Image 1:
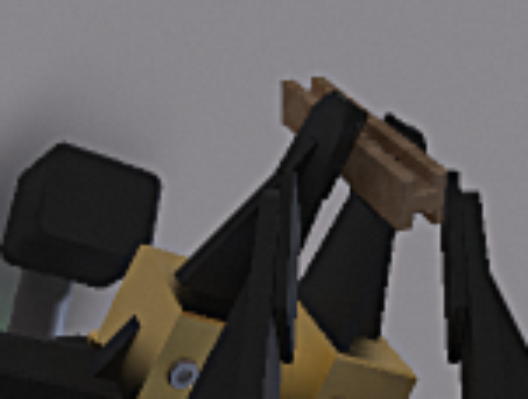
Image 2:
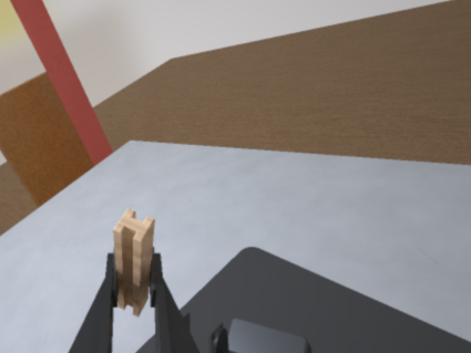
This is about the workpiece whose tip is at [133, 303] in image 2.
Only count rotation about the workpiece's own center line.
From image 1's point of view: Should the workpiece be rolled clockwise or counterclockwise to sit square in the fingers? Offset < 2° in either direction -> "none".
Clockwise

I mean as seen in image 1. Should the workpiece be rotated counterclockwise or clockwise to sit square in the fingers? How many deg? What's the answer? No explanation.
Clockwise, 27°

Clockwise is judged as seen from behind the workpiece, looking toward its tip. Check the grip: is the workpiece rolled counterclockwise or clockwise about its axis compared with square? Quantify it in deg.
Clockwise, 27°

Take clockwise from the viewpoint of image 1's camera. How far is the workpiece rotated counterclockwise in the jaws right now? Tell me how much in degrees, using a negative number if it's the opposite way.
27
